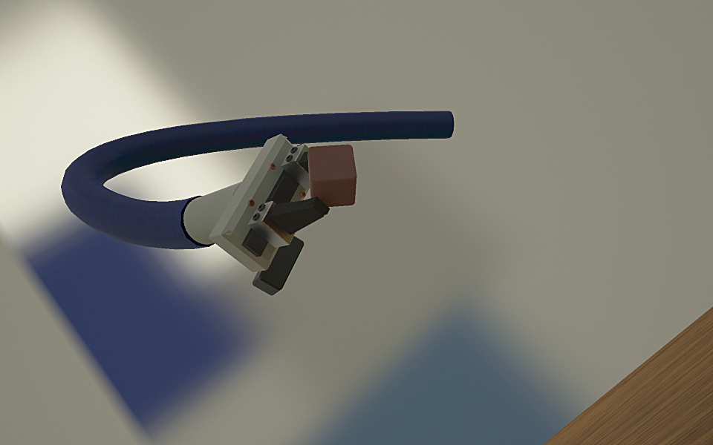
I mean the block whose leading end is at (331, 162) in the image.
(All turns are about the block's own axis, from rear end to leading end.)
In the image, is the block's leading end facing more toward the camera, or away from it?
toward

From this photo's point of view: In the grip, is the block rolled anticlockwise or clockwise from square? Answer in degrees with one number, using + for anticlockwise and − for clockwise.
27.1

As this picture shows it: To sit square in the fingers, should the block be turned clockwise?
yes
